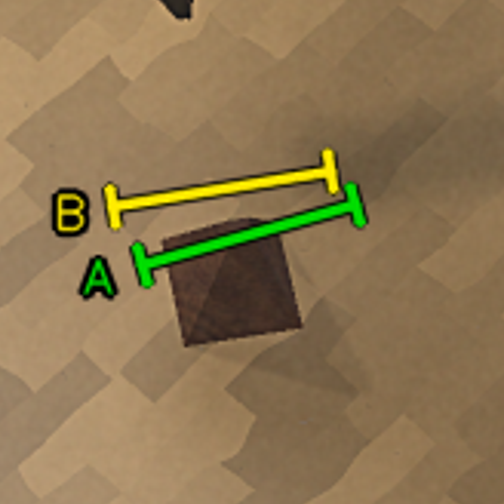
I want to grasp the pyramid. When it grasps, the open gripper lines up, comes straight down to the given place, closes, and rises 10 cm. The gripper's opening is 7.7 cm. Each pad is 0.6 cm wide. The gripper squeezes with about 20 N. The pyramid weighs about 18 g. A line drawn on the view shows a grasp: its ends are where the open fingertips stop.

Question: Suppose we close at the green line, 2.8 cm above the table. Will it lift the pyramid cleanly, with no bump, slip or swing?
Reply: Yes
